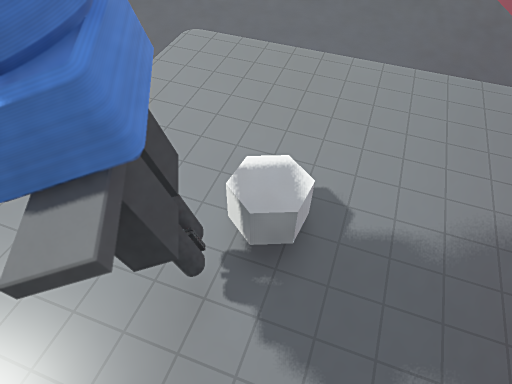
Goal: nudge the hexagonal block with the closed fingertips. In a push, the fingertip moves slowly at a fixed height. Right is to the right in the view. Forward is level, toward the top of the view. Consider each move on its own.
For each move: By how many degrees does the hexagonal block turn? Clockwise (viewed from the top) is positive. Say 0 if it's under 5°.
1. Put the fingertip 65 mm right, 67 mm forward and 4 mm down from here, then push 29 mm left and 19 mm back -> -12
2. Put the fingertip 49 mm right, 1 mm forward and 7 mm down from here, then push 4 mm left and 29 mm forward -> -31
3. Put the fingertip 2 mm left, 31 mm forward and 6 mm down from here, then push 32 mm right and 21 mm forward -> 41
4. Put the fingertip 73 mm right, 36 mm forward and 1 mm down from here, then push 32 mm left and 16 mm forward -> -33
